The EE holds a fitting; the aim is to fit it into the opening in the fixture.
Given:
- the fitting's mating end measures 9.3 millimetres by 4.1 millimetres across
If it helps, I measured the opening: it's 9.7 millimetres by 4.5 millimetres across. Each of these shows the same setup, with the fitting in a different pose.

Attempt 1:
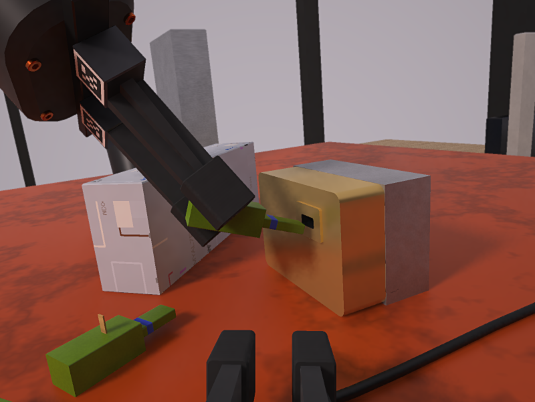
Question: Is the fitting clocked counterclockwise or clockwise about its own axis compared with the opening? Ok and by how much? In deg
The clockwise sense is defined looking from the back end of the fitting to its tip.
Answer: Clockwise, 1 deg
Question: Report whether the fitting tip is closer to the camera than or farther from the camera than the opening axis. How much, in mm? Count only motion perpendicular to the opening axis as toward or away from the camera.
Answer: Farther, 1 mm
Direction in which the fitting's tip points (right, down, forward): [0.94, 0.18, 0.30]

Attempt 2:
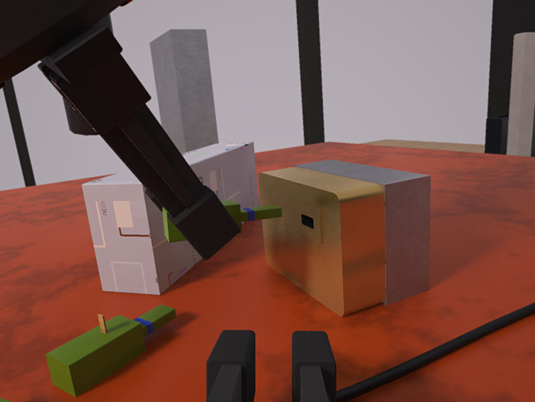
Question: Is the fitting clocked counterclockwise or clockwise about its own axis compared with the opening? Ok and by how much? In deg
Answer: Counterclockwise, 3 deg
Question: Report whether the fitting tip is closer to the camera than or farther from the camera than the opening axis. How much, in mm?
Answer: Farther, 6 mm
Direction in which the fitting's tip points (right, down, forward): [0.93, -0.11, 0.34]

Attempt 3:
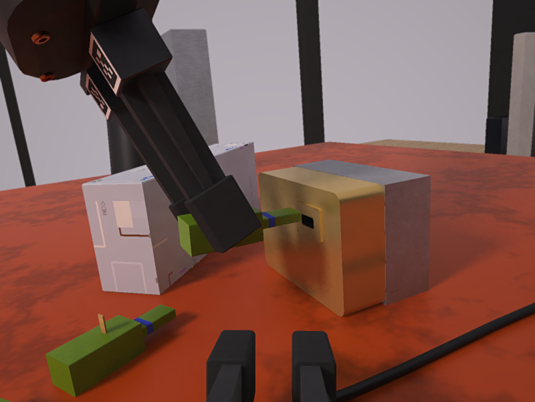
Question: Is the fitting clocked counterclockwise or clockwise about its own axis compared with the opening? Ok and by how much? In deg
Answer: Clockwise, 2 deg
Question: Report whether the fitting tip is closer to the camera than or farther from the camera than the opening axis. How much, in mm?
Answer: Closer, 2 mm
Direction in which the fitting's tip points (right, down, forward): [0.88, -0.16, 0.44]
